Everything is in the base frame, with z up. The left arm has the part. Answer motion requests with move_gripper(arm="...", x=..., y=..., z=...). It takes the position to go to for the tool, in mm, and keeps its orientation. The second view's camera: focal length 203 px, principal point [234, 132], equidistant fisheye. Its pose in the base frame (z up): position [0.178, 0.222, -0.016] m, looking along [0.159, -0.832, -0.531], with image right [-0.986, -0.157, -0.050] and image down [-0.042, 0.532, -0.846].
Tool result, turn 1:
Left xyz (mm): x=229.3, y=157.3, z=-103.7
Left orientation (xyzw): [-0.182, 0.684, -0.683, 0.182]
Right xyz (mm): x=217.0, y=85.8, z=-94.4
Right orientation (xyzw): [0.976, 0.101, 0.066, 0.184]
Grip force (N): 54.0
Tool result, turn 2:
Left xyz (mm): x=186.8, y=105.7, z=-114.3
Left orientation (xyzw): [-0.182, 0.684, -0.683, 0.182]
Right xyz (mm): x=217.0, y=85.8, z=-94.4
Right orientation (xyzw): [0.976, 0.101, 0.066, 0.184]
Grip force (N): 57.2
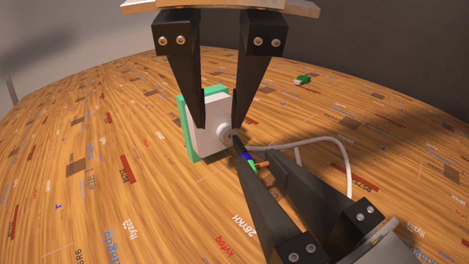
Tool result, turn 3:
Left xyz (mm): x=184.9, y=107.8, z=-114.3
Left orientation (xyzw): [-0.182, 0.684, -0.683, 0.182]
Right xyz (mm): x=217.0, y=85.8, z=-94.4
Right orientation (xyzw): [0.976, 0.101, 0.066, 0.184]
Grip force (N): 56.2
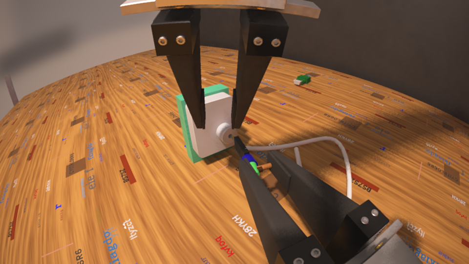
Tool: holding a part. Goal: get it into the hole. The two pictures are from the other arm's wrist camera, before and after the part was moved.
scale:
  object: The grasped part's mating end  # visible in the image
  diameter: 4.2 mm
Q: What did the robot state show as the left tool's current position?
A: x=184.9, y=107.8, z=-114.3
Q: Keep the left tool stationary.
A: move_gripper(arm="left", x=184.9, y=107.8, z=-114.3)
